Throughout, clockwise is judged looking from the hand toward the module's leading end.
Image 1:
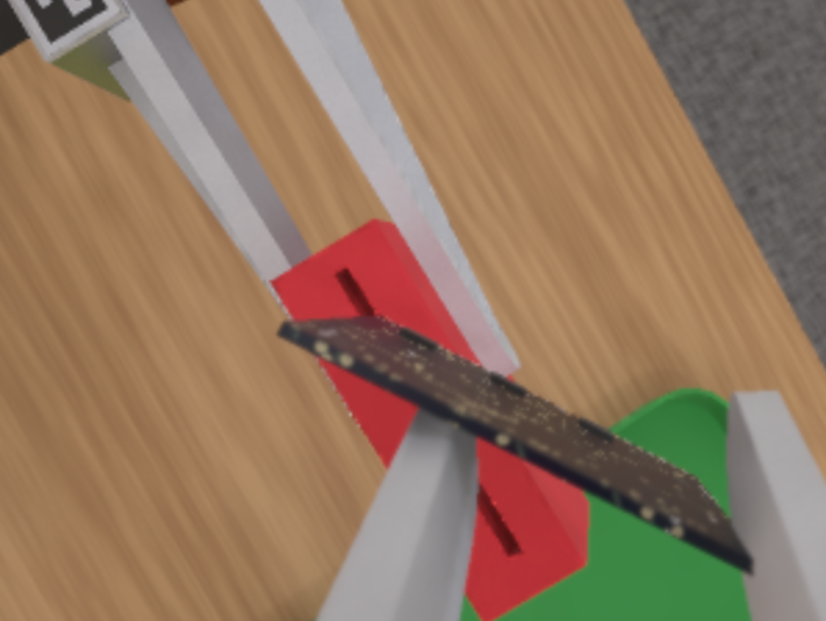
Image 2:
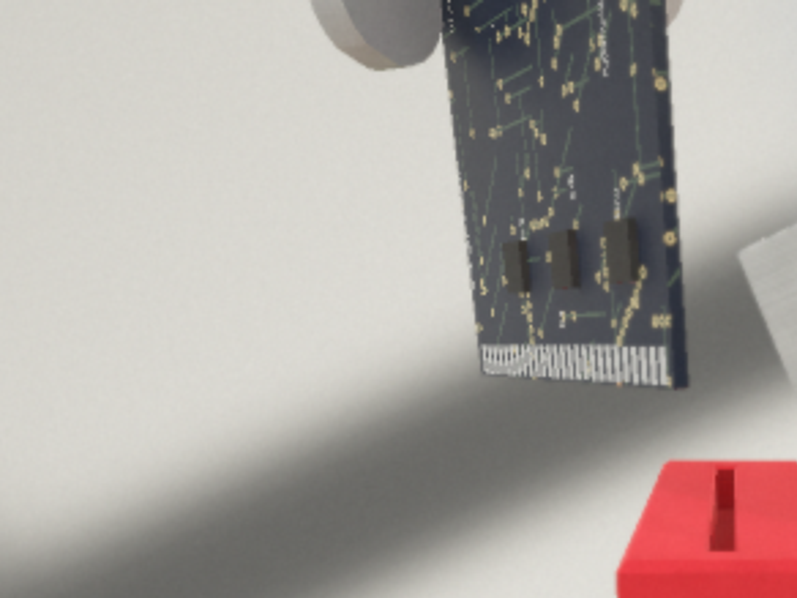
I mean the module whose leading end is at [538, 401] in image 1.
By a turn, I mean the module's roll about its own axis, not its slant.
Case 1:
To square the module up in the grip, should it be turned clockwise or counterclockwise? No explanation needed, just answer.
counterclockwise
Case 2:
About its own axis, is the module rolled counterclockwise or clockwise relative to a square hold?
clockwise
